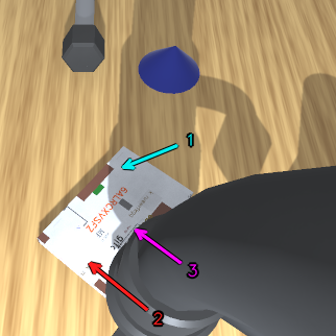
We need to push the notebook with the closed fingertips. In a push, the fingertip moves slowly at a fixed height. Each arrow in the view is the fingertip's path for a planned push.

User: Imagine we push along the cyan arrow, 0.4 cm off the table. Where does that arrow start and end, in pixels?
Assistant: From (176, 145) to (124, 167)

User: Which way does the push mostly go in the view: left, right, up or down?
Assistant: left

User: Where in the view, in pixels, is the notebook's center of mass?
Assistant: (117, 216)

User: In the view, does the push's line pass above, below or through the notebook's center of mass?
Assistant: Above it

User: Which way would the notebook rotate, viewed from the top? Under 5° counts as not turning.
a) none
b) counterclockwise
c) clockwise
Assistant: b
